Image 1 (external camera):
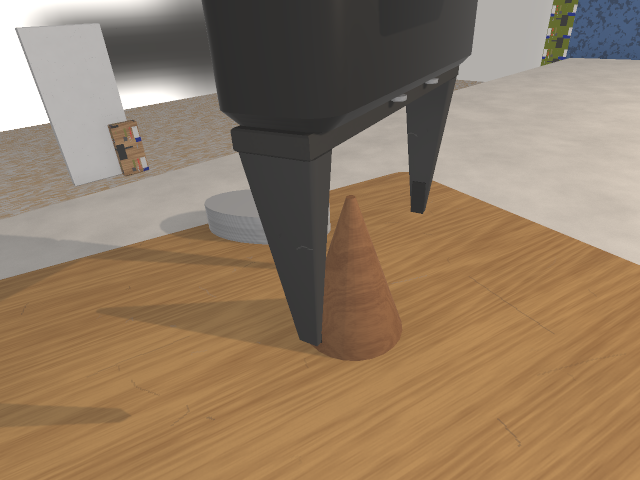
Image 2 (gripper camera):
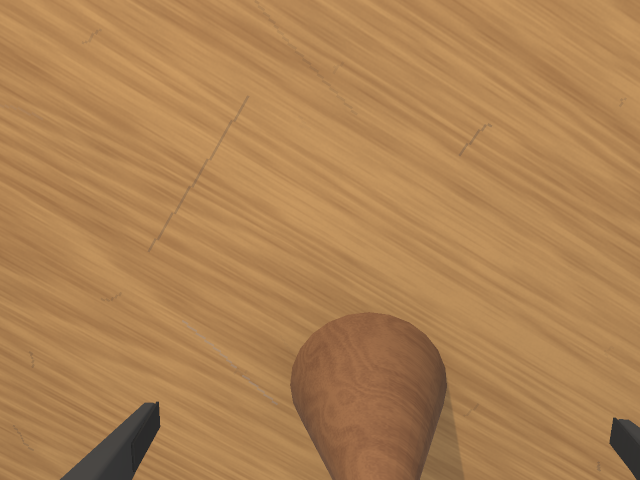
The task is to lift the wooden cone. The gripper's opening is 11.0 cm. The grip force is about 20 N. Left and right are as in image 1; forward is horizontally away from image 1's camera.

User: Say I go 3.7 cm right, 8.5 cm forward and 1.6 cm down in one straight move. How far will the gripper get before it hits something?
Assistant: About 4.5 cm
